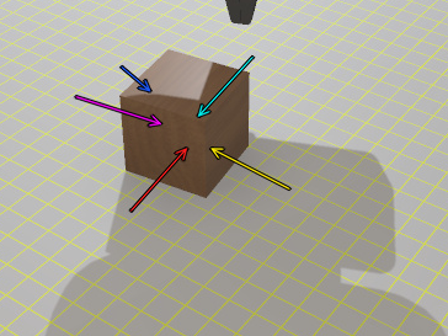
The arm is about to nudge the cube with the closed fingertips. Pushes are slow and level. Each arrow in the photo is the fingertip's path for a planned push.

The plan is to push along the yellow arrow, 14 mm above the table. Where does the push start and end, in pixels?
From (289, 188) to (212, 148)

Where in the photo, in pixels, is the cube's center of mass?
(186, 121)

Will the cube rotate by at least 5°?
No.
